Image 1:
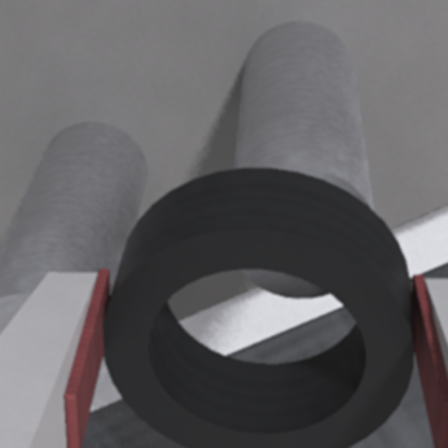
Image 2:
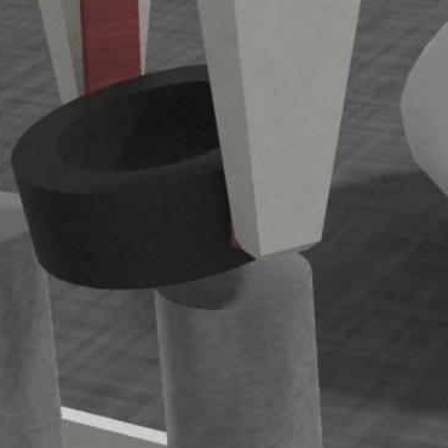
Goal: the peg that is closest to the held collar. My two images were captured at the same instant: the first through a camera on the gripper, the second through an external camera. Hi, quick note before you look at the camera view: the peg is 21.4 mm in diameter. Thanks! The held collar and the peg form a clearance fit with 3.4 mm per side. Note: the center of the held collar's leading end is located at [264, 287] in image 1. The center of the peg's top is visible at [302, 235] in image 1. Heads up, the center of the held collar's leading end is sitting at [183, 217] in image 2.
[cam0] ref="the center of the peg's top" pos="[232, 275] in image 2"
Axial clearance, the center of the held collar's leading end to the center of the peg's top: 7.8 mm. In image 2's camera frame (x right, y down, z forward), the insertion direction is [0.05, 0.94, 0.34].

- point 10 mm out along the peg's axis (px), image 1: [302, 271]
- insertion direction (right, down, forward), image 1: [0.03, -0.43, 0.90]
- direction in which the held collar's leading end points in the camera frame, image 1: [0.08, -0.54, 0.84]
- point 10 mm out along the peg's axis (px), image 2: [227, 207]
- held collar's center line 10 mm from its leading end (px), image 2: [166, 151]
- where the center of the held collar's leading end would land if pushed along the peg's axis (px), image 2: [187, 270]
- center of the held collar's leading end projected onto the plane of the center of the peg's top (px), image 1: [265, 259]

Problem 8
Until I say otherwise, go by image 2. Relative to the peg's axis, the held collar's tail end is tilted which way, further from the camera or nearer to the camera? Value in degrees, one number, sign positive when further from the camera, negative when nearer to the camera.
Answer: -1

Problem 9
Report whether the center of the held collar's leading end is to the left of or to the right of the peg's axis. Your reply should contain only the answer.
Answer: left

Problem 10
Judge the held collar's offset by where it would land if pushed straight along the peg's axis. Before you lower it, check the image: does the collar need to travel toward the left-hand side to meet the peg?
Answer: No

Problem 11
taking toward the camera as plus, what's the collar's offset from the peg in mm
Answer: -2.8 mm

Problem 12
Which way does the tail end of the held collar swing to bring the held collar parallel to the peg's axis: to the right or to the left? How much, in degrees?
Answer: 8° right

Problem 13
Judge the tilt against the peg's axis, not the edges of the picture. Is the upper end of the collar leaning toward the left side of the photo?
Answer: Yes

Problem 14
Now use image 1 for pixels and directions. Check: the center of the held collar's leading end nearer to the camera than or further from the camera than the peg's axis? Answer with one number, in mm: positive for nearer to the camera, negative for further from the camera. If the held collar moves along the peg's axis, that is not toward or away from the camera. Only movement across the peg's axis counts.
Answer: -4.1
